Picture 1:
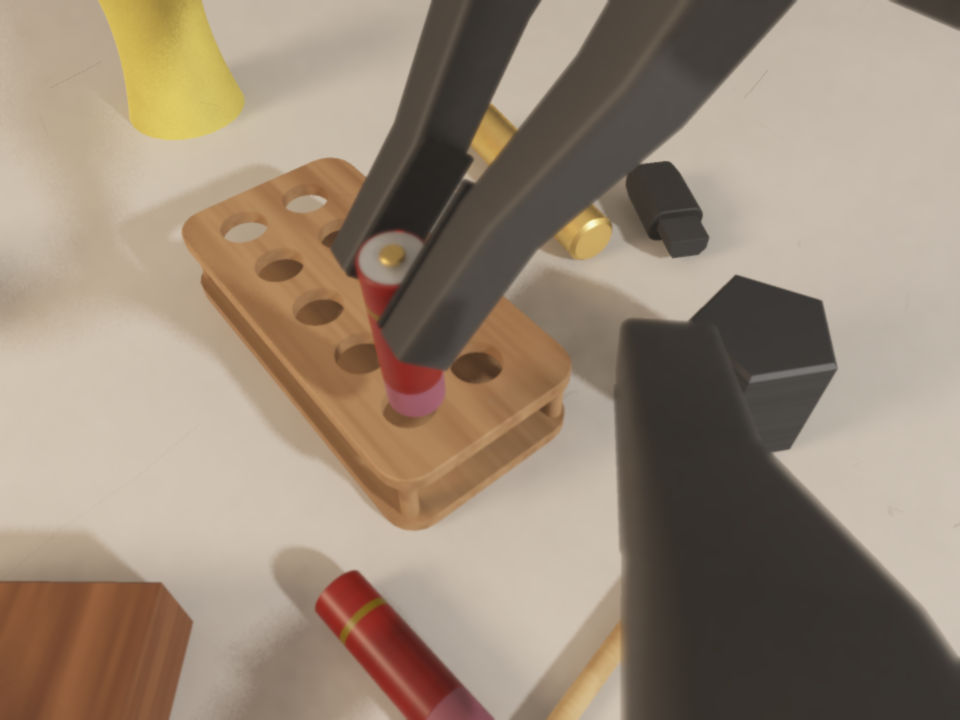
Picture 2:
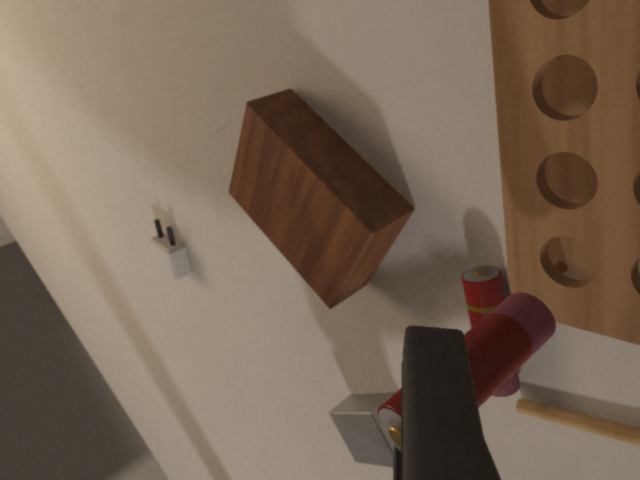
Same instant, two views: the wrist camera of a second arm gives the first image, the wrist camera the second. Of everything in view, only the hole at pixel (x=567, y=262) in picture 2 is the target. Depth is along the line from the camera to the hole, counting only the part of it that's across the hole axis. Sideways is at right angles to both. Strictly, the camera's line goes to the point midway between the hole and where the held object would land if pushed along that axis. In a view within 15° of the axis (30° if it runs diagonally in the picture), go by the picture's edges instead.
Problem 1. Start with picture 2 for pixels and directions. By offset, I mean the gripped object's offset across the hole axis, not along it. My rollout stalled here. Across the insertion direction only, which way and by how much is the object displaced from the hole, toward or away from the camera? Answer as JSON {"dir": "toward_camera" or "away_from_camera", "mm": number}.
{"dir": "away_from_camera", "mm": 8}
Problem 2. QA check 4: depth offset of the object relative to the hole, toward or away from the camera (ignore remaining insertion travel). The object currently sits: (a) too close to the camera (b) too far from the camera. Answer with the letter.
b
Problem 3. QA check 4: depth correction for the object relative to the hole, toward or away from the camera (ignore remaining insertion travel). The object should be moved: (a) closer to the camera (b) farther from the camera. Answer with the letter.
a
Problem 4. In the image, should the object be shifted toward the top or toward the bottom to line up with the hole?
Toward the top
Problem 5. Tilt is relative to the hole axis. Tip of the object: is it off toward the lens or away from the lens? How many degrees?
Toward the lens, 6.1°
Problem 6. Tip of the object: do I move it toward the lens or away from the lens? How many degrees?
Away from the lens, 6.1°
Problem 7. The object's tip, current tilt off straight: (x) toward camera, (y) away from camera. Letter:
x
